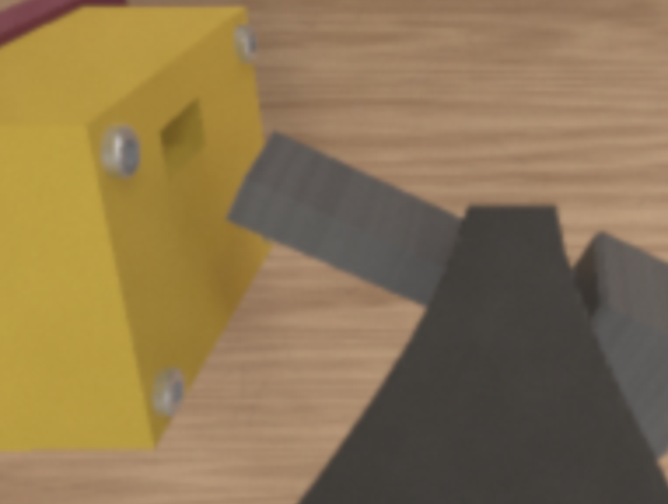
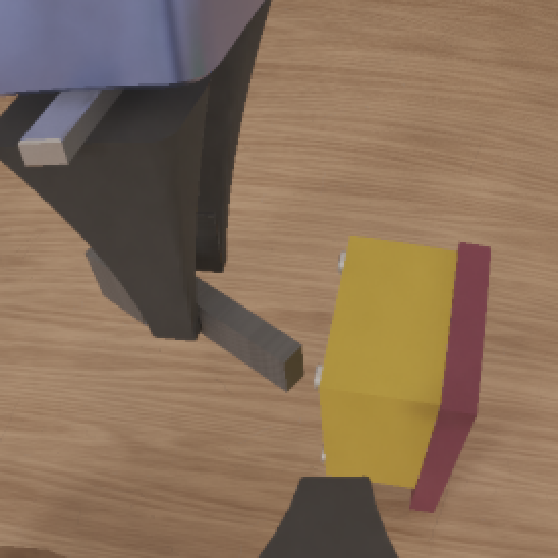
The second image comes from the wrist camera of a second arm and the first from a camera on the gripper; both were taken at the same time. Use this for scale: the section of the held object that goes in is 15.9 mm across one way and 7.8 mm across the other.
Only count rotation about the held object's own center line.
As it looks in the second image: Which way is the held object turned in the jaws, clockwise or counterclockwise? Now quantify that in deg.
6.1° counterclockwise
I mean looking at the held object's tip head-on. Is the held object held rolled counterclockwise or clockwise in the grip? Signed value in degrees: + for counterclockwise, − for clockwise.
6.1
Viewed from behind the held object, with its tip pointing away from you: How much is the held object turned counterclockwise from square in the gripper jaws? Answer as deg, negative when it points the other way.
-6.1
